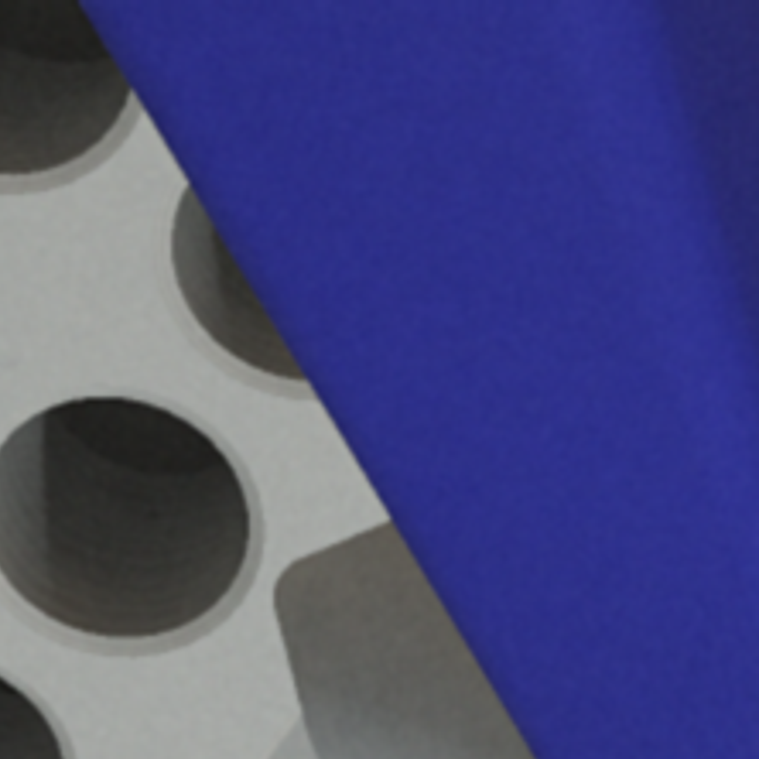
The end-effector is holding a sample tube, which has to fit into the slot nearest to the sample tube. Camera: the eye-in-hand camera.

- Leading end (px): (310, 595)
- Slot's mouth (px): (306, 260)
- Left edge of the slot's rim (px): (171, 268)
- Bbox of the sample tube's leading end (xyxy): [272, 555, 348, 634]
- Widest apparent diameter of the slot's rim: 276 px
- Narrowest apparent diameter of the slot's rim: 249 px
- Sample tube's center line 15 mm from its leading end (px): (480, 677)
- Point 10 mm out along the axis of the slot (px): (301, 296)
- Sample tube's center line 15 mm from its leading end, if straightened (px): (297, 712)
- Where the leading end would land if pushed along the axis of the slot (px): (357, 170)
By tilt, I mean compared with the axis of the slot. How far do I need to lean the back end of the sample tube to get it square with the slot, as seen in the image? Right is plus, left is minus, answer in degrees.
-30°
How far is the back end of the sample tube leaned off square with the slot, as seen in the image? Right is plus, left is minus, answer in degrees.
30°
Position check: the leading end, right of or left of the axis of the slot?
Right
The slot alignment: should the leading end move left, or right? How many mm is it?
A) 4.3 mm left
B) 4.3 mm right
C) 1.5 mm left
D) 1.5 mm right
A
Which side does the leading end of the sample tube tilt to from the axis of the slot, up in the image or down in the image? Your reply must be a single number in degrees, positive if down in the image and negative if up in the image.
1
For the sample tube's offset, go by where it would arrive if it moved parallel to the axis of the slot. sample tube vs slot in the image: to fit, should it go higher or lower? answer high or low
low
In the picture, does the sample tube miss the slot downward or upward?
It misses upward in the picture.
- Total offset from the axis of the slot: 7.3 mm
